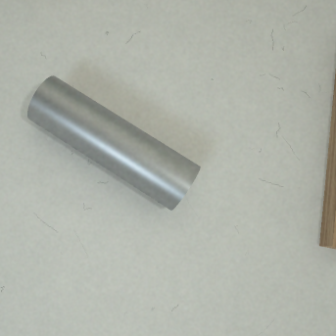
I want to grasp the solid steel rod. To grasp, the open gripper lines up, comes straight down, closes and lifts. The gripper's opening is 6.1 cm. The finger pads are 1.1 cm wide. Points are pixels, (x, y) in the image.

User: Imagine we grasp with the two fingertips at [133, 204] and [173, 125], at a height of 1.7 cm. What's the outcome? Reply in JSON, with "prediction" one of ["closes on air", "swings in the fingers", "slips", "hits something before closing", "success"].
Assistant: {"prediction": "swings in the fingers"}
